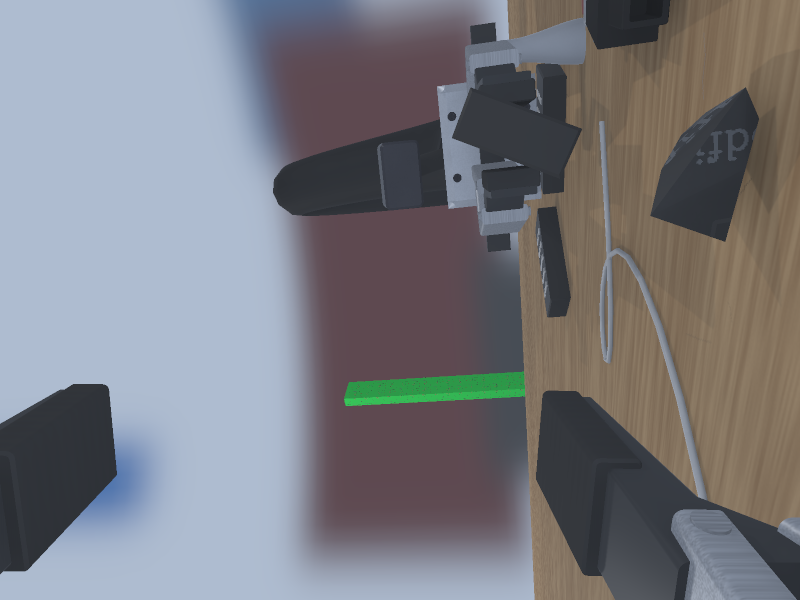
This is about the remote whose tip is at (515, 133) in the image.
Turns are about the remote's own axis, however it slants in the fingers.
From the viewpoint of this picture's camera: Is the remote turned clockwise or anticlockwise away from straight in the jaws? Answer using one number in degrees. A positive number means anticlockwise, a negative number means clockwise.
-26.7

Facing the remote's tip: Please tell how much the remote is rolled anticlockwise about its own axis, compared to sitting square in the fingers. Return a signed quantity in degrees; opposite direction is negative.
-26.7

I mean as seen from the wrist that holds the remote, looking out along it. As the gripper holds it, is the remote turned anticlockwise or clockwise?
Anticlockwise

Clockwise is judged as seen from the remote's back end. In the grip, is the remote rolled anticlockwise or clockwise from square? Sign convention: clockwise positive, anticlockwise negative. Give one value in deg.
-26.7
